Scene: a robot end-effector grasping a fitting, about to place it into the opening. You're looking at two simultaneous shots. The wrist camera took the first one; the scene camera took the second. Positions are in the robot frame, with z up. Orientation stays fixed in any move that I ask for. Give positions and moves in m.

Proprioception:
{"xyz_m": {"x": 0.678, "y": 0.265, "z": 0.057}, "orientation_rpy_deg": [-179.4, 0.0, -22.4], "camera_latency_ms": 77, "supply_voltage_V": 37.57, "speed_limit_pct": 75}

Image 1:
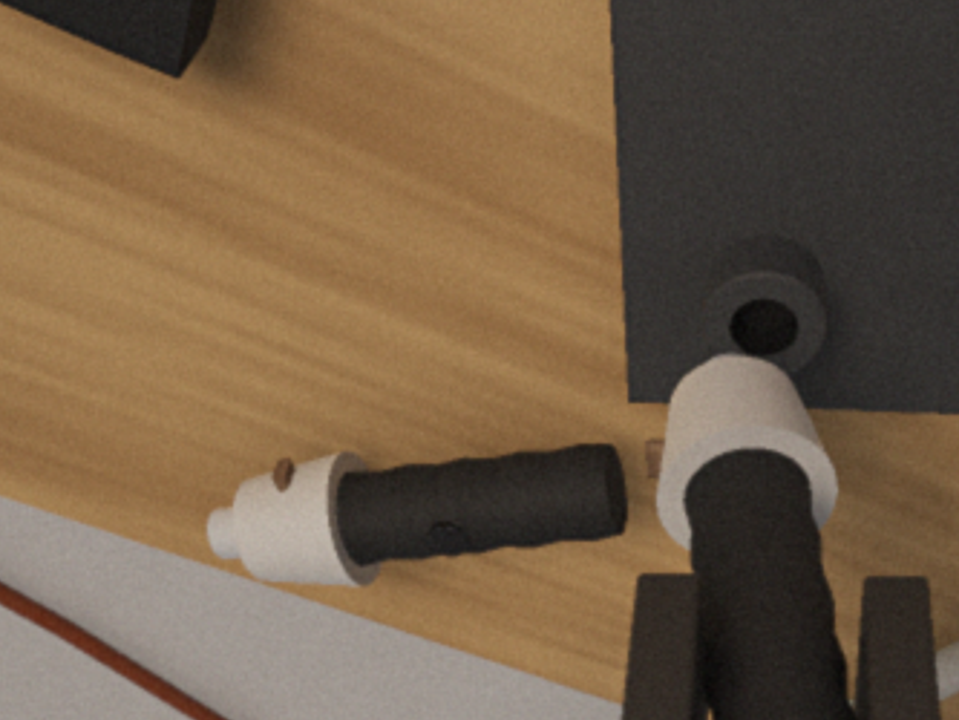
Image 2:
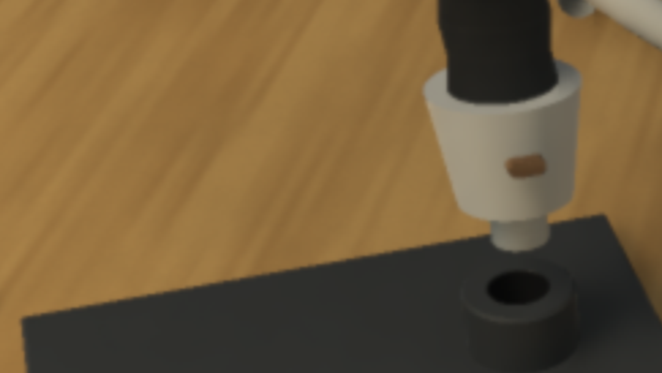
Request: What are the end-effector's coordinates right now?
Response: {"x": 0.678, "y": 0.265, "z": 0.057}
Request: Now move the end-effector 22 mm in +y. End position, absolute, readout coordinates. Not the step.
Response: {"x": 0.678, "y": 0.287, "z": 0.057}
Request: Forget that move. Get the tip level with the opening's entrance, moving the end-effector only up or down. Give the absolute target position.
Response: {"x": 0.678, "y": 0.265, "z": 0.048}
